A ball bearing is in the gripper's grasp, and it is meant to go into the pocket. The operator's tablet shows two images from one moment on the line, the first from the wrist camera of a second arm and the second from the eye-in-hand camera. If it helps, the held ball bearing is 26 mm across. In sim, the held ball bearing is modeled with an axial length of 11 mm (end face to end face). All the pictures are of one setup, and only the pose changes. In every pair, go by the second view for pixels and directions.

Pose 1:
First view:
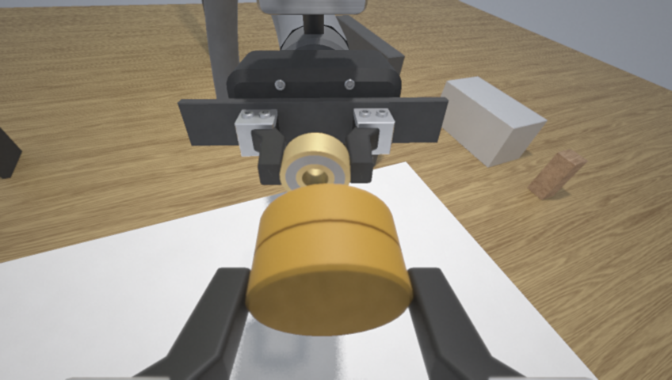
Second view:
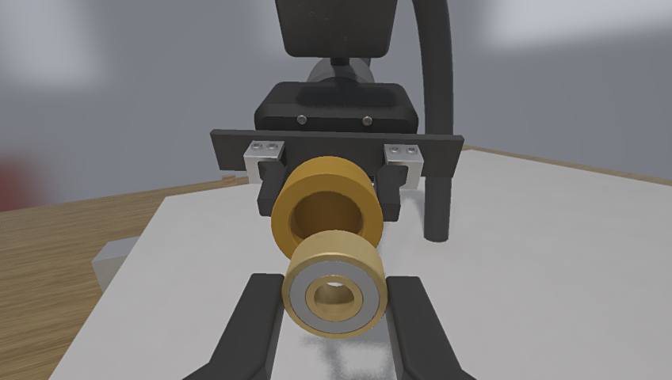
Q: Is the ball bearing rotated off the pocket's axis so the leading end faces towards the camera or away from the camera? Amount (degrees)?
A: 0°
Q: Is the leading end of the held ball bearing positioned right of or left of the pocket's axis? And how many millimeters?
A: Right, 3.5 mm
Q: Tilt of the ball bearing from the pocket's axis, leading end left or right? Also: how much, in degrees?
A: Right, 3°
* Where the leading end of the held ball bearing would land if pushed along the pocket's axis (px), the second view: [336, 229]

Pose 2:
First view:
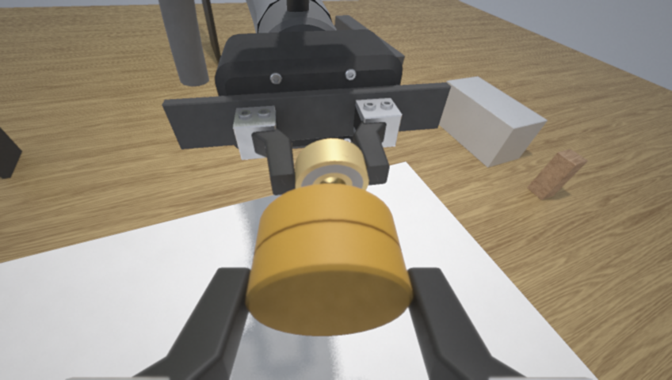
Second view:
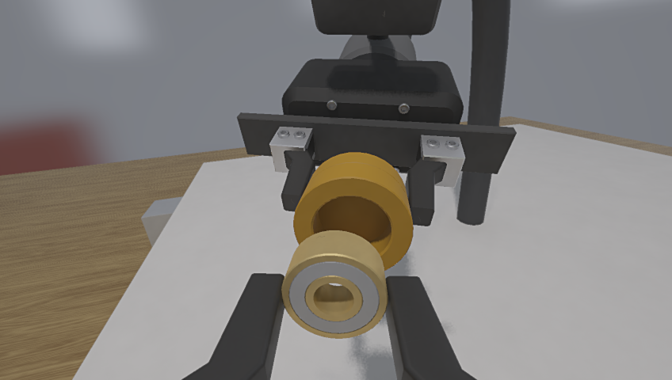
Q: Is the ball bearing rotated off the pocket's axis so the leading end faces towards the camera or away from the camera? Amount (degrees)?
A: Away, 6°
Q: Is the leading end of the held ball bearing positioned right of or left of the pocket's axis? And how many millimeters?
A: Left, 2.6 mm
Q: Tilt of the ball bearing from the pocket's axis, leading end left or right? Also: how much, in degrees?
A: Left, 2°
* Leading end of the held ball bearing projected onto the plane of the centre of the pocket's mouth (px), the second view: [343, 231]

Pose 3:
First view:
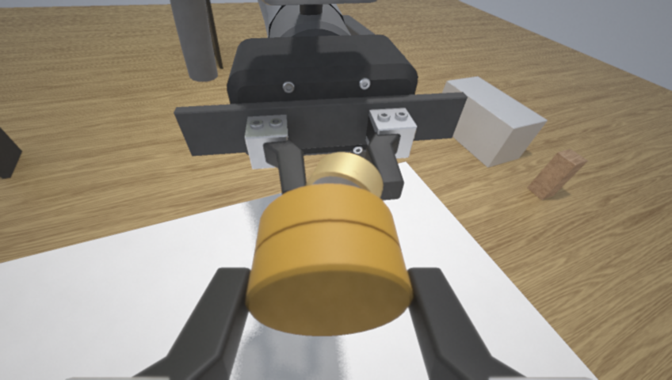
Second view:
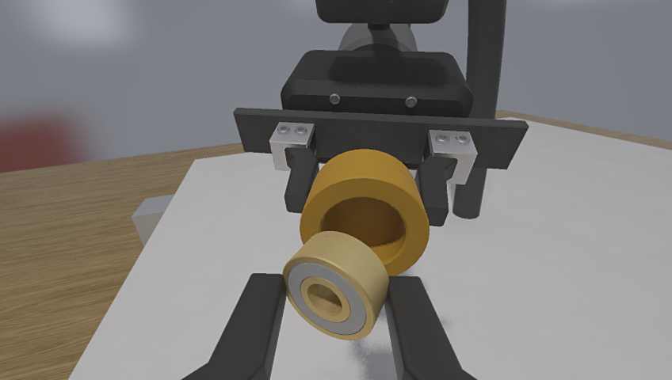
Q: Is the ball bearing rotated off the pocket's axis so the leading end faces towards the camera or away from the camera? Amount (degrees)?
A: 0°
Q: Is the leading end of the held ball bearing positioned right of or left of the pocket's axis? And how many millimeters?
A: Left, 4.9 mm
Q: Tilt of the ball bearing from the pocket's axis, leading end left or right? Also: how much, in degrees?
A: Right, 22°
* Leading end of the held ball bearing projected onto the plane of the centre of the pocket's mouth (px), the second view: [346, 239]

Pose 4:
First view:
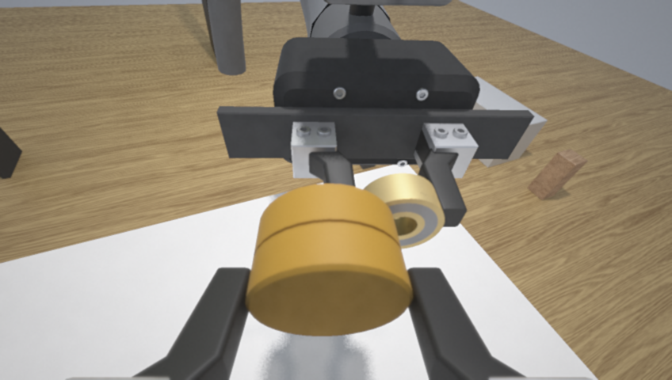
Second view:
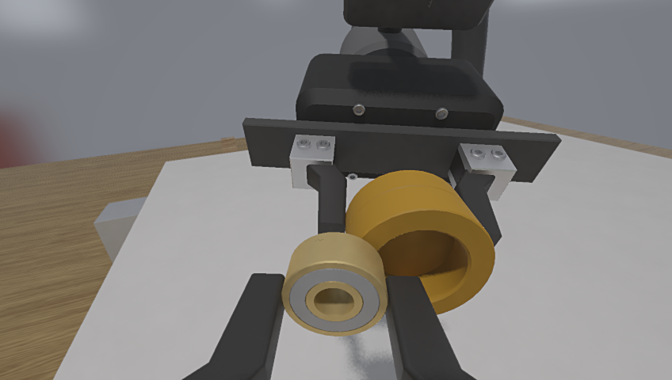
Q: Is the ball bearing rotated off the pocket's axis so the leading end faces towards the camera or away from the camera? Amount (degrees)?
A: Away, 1°
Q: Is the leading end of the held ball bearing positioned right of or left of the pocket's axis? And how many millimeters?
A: Left, 22.7 mm
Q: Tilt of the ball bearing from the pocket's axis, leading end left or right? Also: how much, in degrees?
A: Right, 2°
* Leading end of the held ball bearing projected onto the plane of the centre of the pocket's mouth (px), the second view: [335, 268]

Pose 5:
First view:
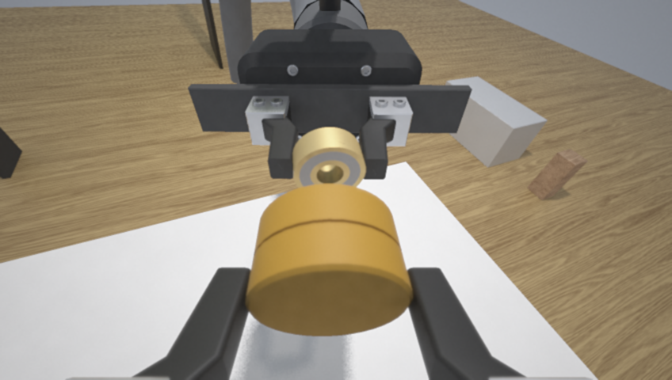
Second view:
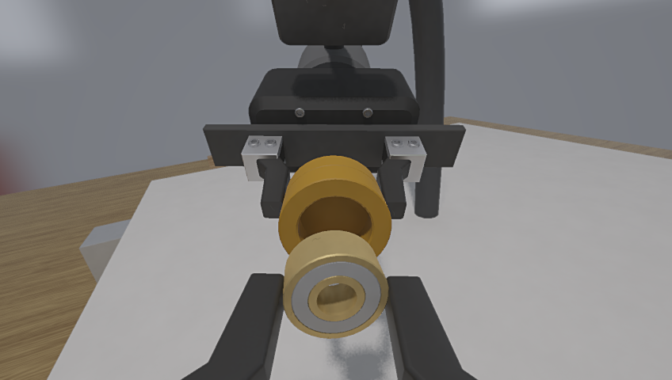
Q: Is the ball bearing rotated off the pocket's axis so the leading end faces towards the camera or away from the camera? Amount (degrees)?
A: Away, 4°
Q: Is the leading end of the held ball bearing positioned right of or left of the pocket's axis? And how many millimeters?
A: Left, 1.9 mm
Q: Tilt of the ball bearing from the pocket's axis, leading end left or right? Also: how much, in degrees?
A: Left, 5°
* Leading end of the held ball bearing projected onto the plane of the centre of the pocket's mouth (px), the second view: [329, 225]
